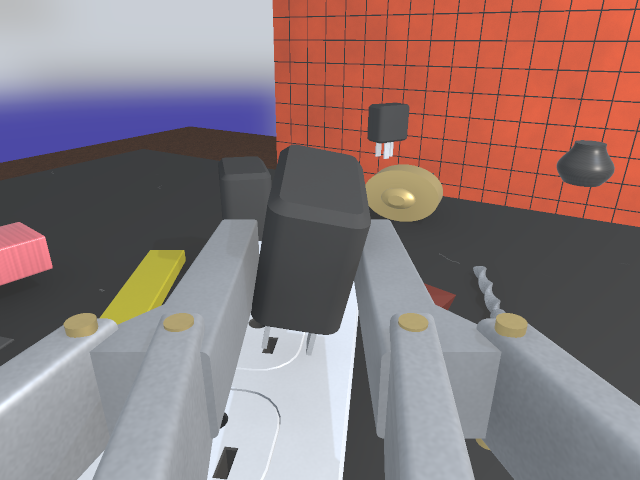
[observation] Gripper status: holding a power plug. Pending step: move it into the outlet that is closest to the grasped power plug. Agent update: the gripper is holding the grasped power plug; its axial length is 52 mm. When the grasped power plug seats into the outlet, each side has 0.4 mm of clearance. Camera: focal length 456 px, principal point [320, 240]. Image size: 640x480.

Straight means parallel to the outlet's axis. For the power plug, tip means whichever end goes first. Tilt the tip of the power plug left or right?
Right

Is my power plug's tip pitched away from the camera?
Yes.

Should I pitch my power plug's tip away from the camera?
No.

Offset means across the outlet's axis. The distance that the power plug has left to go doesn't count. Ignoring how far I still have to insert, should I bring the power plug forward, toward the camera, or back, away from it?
I should bring it back.

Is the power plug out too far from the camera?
No

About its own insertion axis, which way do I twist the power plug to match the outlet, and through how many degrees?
Clockwise, through 7 degrees.

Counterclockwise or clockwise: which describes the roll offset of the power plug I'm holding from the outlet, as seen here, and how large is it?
Counterclockwise, 7°.

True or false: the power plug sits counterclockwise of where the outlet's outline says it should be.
True.

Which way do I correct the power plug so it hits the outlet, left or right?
left

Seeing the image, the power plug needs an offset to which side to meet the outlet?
The left
